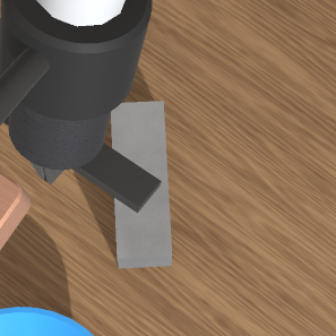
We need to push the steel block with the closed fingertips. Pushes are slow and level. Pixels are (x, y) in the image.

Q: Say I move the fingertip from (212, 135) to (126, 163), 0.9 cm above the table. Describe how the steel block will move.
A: It slides, and turns counterclockwise by about 30° (seen from above).
